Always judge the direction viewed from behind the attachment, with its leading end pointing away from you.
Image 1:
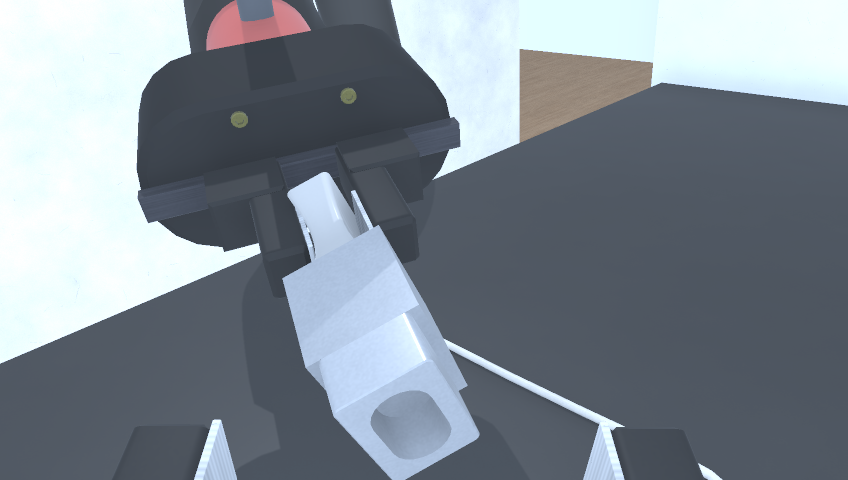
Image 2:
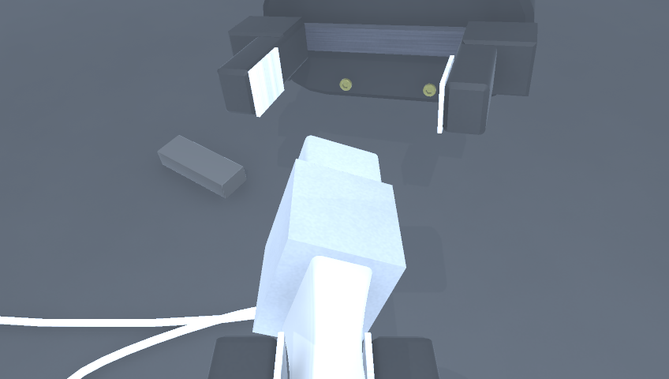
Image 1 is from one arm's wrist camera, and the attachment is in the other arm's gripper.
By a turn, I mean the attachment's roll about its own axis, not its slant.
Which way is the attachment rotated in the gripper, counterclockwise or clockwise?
clockwise
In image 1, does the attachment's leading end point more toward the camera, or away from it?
toward
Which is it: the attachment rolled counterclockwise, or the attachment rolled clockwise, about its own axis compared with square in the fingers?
clockwise
